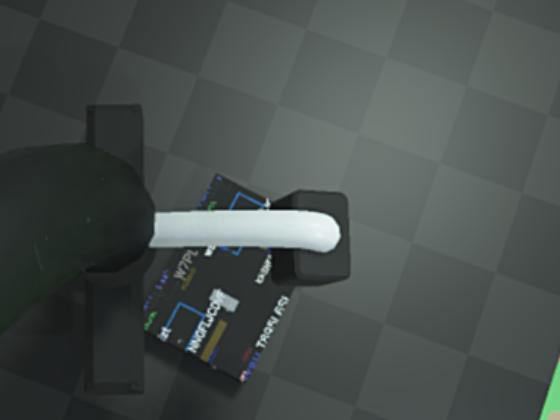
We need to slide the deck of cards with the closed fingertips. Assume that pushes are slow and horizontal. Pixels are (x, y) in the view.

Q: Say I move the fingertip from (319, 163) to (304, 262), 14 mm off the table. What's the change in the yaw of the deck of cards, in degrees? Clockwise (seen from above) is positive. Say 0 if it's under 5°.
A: 23
